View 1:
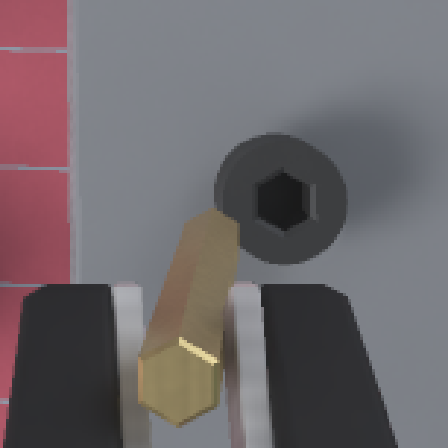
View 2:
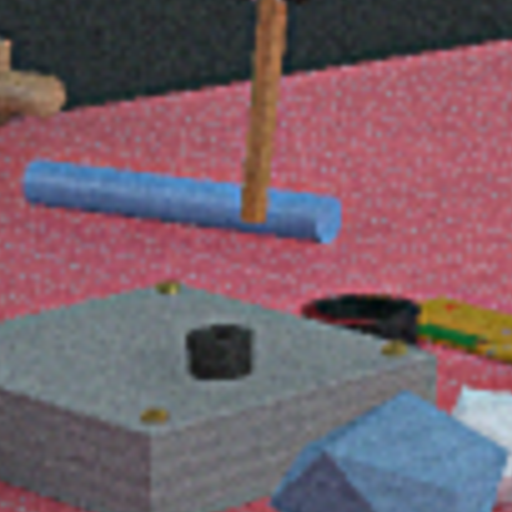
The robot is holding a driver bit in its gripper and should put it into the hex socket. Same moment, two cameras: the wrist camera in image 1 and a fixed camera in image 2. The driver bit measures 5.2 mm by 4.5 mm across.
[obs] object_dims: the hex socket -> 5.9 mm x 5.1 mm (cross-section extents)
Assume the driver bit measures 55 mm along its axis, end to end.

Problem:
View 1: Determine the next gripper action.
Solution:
Swing the driver bit's back end 8.5 degrees right, pivoting on its leading end. Shift the driver bit 9.7 mm right. Then slide it straight in.
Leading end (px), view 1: (212, 237)
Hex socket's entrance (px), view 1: (284, 202)
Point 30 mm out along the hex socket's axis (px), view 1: (341, 252)
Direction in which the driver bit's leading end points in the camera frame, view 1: [0.19, -0.04, 0.98]
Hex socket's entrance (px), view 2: (220, 333)
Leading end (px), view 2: (252, 220)
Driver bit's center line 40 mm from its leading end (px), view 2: (272, 11)
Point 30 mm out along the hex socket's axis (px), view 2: (219, 176)
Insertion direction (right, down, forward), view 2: [-0.03, 0.99, 0.15]
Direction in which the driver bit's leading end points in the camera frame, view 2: [-0.14, 0.96, 0.24]
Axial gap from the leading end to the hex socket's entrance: 23.4 mm
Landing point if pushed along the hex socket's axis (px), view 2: (253, 343)
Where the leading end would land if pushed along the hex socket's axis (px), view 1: (185, 200)
